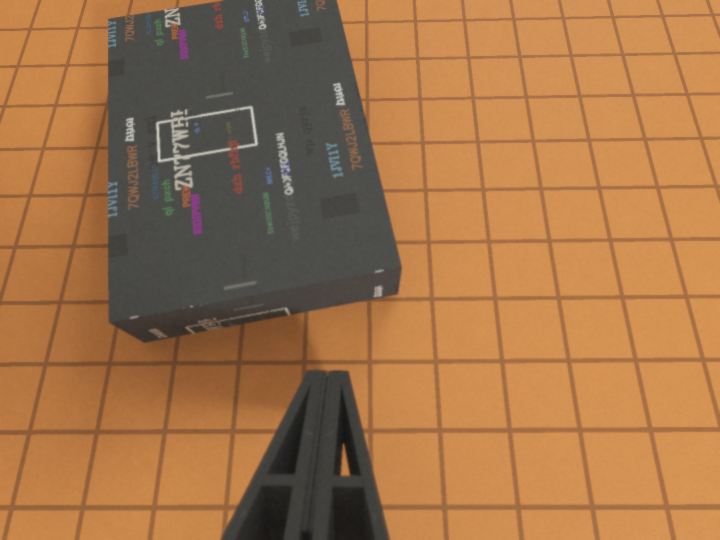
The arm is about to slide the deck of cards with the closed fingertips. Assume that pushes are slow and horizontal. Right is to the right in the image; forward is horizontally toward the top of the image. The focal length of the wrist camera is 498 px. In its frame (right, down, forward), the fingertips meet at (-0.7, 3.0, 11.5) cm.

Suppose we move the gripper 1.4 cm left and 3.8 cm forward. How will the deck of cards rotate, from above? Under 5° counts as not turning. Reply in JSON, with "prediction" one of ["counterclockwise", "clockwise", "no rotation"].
{"prediction": "no rotation"}

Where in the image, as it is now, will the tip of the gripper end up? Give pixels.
(278, 250)

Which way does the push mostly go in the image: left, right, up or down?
up

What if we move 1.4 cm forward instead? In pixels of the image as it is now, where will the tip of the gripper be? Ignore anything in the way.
(330, 339)
